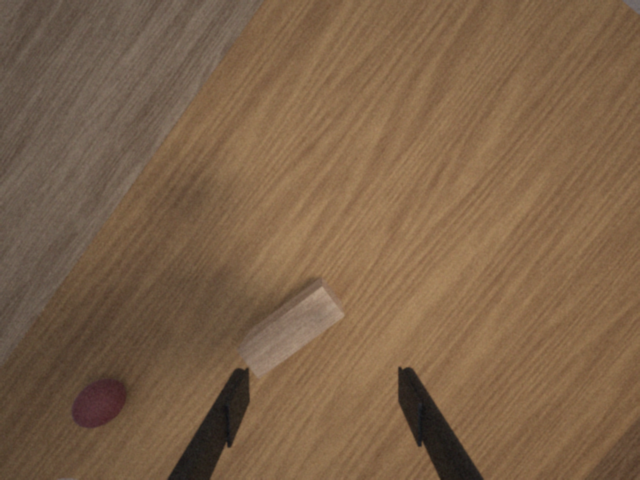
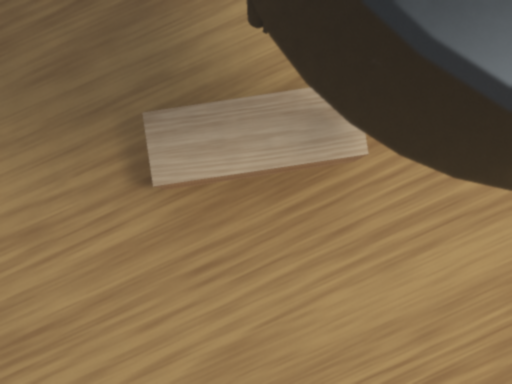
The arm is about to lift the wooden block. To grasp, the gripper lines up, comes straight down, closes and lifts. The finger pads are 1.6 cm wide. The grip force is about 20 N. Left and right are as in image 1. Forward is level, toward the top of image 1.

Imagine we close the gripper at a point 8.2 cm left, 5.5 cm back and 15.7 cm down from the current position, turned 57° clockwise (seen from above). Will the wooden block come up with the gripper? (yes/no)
no
